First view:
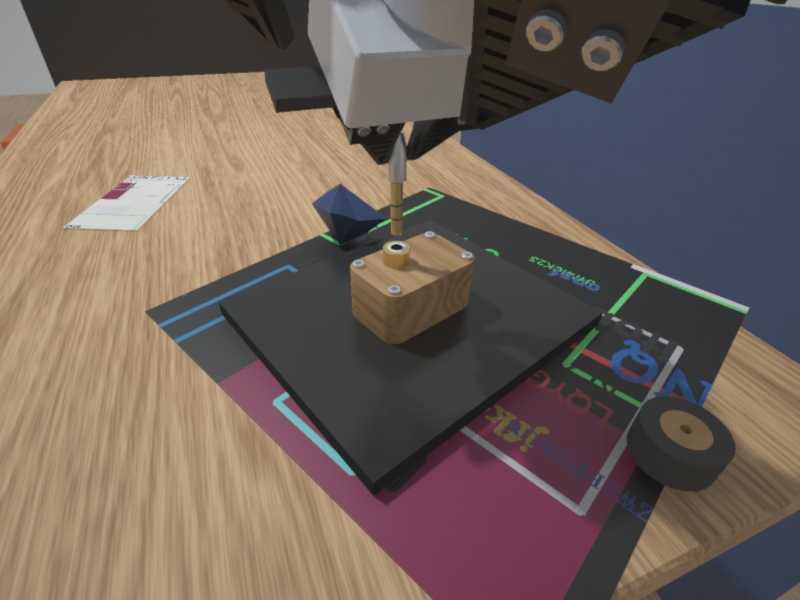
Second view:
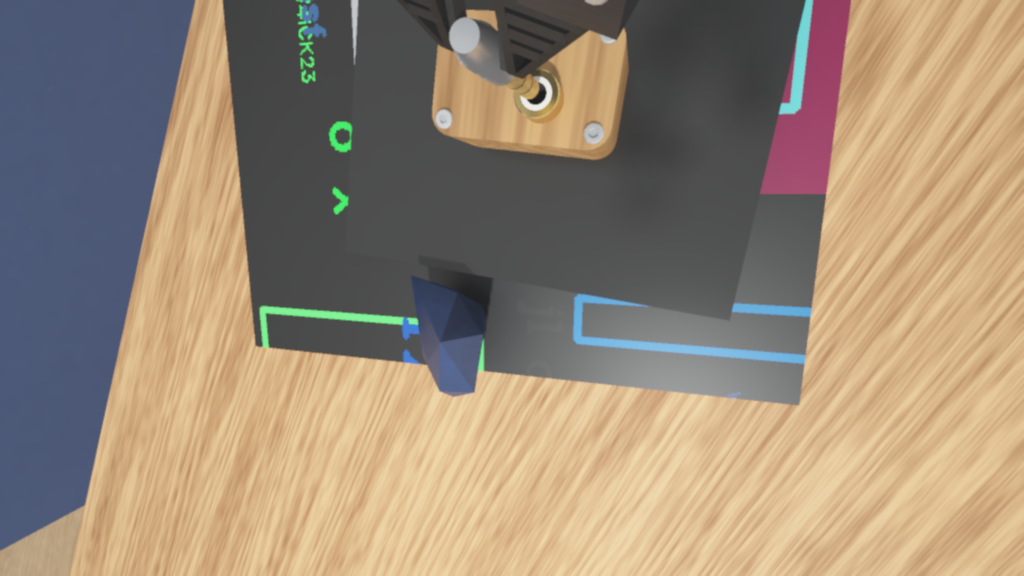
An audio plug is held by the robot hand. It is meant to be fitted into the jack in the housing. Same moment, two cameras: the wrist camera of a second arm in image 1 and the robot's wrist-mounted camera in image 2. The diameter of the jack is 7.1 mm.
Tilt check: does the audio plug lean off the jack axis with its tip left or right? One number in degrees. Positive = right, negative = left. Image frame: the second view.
1

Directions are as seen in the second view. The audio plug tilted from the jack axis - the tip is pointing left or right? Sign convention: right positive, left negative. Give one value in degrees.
1

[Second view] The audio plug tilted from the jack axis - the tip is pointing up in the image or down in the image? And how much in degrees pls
up, 3°

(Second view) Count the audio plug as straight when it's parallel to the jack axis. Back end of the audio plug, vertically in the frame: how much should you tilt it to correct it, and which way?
3°, up

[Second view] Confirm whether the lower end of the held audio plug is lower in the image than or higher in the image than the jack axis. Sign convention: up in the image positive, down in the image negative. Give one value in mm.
0
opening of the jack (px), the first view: [396, 247]
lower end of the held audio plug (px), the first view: [396, 233]
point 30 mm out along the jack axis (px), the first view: [398, 196]
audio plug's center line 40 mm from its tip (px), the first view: [396, 159]
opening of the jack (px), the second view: [536, 93]
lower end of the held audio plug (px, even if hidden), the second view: [529, 88]
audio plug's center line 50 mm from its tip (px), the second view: [469, 40]
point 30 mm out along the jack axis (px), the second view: [511, 66]
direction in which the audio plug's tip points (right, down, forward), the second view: [0.28, -0.21, 0.94]
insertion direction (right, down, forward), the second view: [0.27, -0.17, 0.95]
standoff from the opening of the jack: 8 mm
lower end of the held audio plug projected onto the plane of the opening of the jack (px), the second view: [535, 94]
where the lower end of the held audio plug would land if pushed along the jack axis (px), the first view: [396, 246]

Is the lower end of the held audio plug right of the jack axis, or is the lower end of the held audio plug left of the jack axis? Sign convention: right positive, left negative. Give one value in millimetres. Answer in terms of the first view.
0
